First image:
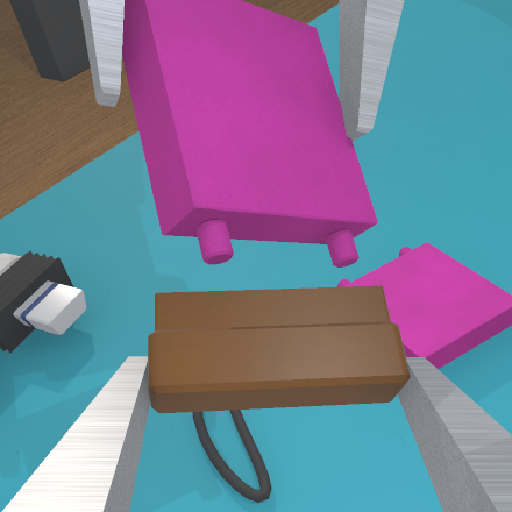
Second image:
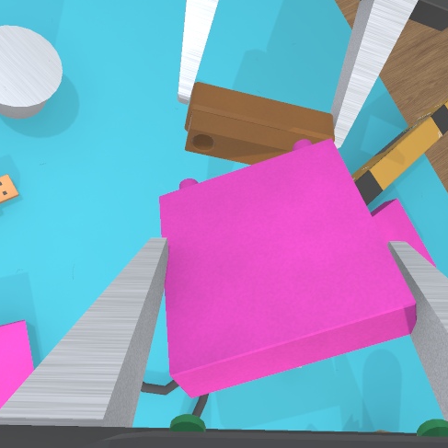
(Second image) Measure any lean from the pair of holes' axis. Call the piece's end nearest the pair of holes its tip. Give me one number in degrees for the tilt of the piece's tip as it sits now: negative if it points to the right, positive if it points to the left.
+12.7°

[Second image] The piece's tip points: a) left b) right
a

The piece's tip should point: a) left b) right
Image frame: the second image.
b

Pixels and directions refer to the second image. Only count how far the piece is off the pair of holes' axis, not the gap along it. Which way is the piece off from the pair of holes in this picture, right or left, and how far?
Left, 4.5 mm

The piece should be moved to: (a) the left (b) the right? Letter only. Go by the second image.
b

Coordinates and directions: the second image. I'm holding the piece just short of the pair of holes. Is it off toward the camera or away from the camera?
It's off toward the camera.

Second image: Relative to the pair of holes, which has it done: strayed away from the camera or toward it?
toward

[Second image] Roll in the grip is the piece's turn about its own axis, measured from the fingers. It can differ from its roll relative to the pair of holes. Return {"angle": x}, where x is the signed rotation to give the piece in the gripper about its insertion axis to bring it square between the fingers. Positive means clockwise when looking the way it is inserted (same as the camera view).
{"angle": 16.8}

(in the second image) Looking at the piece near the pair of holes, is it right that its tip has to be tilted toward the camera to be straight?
Yes

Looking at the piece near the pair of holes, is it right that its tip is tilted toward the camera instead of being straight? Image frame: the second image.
No

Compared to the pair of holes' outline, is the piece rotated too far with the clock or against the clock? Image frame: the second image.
against

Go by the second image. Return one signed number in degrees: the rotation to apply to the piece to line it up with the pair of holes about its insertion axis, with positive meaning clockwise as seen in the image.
30.2

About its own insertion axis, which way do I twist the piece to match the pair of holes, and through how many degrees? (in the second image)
Clockwise, through 30.2 degrees.
